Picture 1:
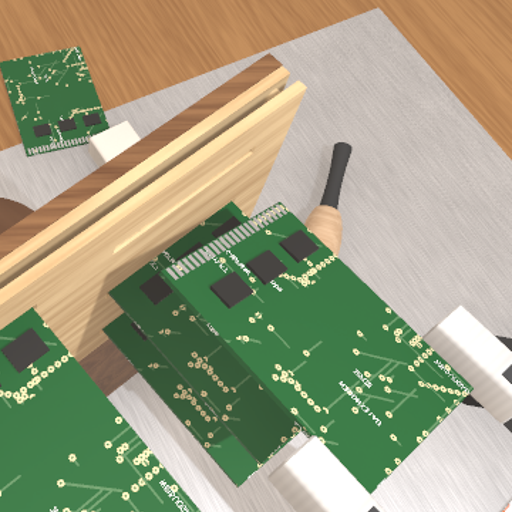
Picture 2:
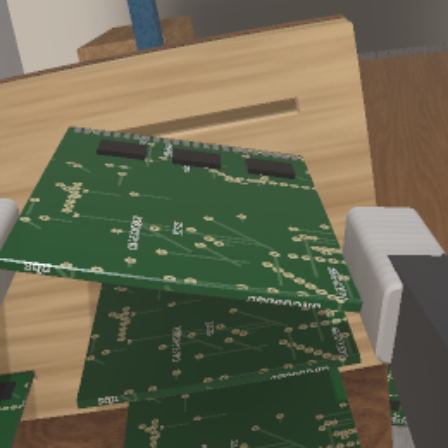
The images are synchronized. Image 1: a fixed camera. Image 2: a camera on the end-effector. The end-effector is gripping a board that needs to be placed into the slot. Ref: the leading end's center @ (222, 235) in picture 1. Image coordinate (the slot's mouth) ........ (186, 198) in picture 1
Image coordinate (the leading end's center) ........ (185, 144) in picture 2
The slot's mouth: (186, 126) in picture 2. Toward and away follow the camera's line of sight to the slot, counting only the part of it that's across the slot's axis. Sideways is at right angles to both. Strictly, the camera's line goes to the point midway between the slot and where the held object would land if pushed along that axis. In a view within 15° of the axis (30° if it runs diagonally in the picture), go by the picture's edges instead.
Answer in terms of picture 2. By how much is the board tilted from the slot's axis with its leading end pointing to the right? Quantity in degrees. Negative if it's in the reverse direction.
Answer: 0.4
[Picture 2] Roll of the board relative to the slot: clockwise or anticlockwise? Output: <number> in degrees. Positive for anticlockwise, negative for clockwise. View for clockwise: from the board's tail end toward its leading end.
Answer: -18.3
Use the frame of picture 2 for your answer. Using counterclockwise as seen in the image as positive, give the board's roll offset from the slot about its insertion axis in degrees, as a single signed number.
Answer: -18.3
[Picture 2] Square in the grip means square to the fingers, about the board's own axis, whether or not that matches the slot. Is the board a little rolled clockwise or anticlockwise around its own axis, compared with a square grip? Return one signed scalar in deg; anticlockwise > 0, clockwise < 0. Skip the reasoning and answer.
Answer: -6.1
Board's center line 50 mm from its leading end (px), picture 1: (370, 386)
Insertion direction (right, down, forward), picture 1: [-0.62, -0.68, 0.39]
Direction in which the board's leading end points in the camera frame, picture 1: [-0.61, -0.68, 0.40]
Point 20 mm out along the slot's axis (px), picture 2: (186, 152)
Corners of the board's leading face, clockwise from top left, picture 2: (71, 126), (299, 155), (298, 162), (71, 133)
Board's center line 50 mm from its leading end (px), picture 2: (182, 240)
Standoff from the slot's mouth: 13.7 mm
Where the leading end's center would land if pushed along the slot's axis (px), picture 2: (185, 126)
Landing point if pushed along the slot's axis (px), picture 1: (186, 198)
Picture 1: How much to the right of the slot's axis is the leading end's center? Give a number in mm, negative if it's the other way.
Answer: -0.1
